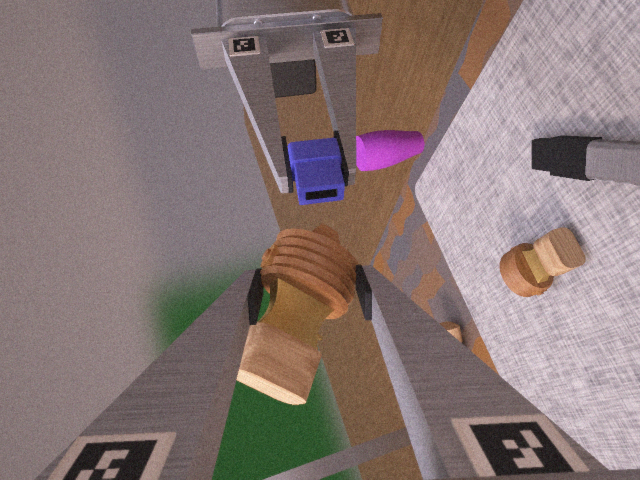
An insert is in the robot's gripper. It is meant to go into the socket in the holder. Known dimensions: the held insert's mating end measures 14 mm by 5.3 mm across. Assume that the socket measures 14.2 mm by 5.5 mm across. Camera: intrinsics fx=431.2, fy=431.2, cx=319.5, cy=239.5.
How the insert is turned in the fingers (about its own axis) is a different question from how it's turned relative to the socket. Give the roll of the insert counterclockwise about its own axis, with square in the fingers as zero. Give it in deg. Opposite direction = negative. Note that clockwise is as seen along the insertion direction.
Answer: -29

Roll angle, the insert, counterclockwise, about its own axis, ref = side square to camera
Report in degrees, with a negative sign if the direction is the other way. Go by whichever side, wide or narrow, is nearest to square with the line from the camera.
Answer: -18

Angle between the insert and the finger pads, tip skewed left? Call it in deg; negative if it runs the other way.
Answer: -21

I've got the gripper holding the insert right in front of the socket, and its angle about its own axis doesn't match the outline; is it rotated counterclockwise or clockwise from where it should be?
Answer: It's rotated 29° clockwise from where it should be.

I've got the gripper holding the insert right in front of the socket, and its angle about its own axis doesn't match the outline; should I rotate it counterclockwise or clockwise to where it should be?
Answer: Rotate it 29° counterclockwise.

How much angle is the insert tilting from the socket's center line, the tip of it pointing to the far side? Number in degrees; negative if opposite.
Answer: 5

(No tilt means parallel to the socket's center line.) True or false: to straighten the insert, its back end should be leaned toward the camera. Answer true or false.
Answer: false

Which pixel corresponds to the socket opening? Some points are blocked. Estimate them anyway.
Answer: (321,194)

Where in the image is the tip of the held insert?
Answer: (328,229)

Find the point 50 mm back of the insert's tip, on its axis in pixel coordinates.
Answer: (285,337)

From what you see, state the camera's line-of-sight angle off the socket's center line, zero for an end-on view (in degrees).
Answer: 51°

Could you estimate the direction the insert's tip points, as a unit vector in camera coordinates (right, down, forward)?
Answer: [0.32, -0.79, 0.53]

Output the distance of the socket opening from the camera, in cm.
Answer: 19.1 cm

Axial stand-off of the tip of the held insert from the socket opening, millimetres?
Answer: 18.8 mm

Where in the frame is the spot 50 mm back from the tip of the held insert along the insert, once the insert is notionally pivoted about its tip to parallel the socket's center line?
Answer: (352,343)

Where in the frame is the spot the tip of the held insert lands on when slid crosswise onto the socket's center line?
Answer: (328,229)

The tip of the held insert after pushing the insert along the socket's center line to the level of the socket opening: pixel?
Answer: (321,194)
